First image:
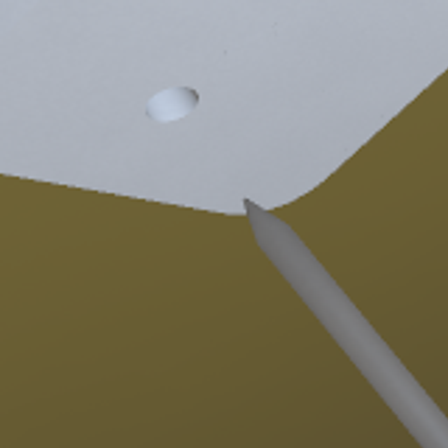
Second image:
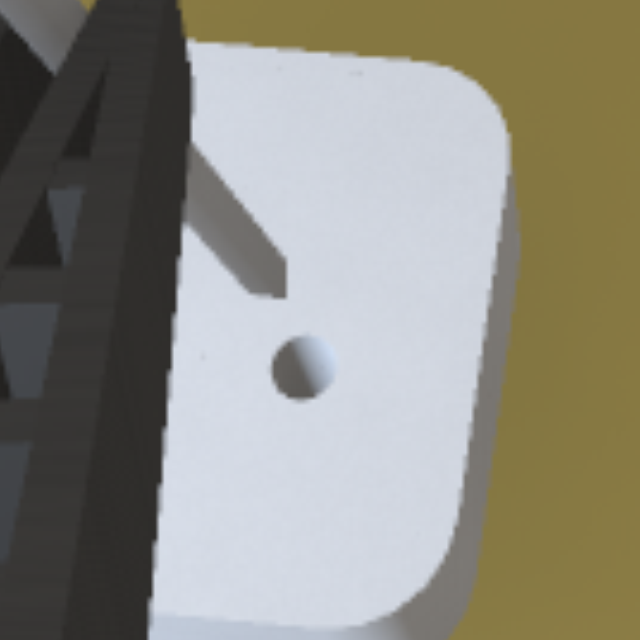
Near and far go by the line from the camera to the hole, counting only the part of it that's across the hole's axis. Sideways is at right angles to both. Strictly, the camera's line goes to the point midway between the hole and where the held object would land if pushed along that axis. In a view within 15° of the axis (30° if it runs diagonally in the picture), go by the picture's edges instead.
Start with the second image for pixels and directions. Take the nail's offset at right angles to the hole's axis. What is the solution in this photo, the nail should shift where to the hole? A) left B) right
A
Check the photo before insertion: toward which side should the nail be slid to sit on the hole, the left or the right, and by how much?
The left, 1.0 mm
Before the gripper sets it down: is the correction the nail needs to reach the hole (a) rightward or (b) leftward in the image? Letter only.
b
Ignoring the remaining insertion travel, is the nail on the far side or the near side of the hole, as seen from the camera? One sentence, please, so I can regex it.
It is on the far side.
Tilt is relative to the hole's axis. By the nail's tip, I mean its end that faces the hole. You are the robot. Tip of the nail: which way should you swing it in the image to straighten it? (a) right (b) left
b
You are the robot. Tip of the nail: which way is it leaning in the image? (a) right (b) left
a
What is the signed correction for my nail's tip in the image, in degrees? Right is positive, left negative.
-7°
